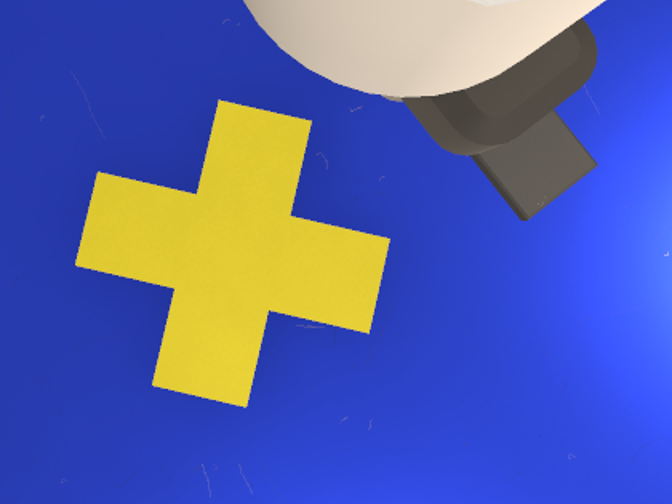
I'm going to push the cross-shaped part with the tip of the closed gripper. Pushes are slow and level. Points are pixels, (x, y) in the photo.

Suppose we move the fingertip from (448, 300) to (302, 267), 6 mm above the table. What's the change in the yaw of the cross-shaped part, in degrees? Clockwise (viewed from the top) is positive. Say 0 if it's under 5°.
0
